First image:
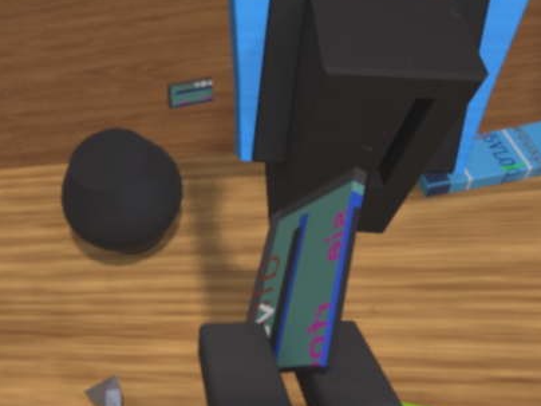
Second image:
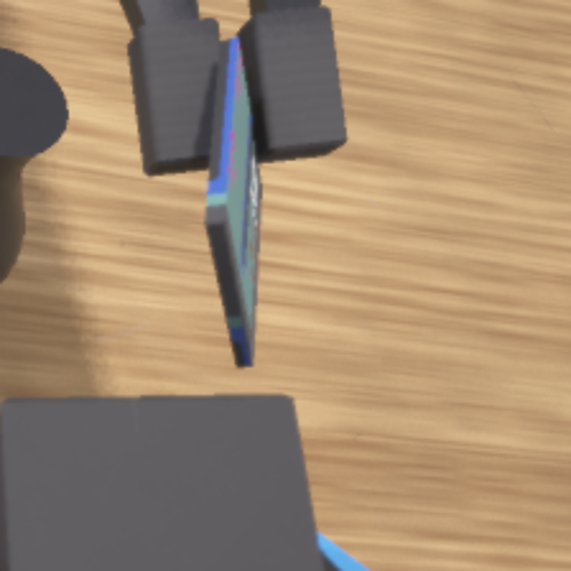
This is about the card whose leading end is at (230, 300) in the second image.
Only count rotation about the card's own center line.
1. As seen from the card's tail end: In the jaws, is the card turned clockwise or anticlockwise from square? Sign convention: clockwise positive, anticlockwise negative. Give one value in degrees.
19
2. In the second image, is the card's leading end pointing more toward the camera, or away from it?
Toward
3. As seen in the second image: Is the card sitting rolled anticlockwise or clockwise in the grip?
Anticlockwise
